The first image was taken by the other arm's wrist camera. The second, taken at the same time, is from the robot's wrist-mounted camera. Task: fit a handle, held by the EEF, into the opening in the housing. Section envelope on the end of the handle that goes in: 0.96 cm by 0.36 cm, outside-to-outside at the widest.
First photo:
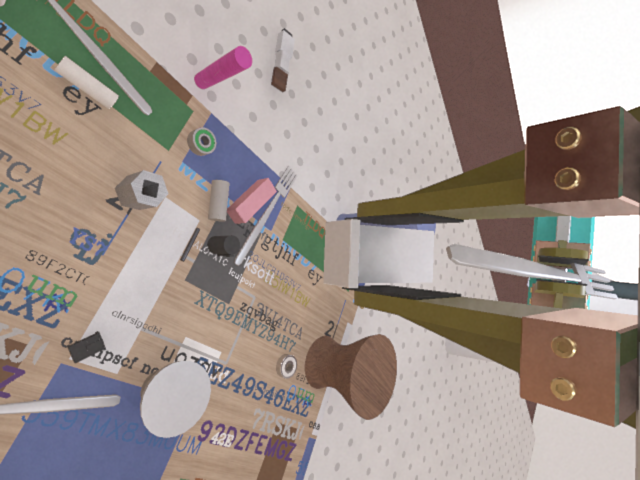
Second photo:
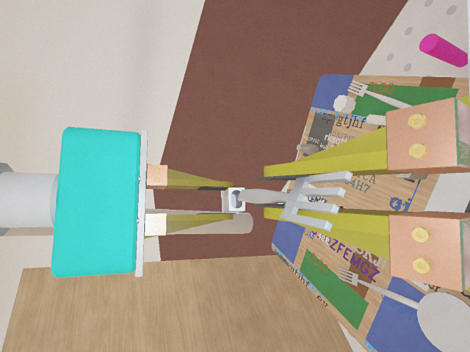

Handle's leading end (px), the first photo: [449, 252]
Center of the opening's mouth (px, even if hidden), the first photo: [420, 256]
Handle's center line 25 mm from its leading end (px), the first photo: [486, 260]
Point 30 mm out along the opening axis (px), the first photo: [470, 258]
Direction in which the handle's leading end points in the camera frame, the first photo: [-0.85, -0.15, -0.50]
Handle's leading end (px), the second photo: [240, 195]
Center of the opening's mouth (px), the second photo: [236, 199]
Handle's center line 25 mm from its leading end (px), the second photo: [247, 195]
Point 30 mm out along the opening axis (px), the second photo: [243, 196]
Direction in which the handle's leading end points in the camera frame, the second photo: [-0.18, 0.05, 0.98]
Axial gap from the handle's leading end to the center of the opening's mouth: 16.4 mm
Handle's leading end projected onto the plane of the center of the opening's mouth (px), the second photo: [236, 196]
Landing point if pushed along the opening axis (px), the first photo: [420, 251]
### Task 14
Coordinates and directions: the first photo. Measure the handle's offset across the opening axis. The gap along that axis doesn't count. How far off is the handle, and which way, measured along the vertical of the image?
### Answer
2.1 mm toward the top
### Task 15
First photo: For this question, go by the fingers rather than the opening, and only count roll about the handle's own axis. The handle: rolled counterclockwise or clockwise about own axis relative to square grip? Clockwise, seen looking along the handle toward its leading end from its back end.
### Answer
Clockwise
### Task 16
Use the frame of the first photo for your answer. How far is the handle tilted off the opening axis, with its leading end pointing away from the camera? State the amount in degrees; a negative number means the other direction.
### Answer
-1
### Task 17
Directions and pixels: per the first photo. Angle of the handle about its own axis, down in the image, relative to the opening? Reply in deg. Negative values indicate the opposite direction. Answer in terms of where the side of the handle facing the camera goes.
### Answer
-25
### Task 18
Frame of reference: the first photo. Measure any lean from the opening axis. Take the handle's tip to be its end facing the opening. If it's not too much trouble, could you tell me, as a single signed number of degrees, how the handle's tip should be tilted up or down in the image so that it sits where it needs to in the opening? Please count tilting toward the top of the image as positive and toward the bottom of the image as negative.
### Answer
-6°
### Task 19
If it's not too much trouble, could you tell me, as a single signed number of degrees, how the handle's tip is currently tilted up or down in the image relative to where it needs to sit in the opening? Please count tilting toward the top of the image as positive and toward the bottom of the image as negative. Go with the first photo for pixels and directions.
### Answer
+6°
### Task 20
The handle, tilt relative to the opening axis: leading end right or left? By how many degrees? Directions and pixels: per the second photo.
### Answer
1 degree left
